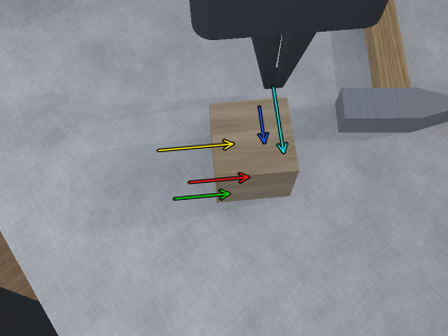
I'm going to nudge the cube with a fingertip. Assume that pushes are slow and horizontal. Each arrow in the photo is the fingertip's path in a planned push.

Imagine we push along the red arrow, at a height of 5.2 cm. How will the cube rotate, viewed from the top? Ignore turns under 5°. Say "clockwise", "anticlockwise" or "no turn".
anticlockwise
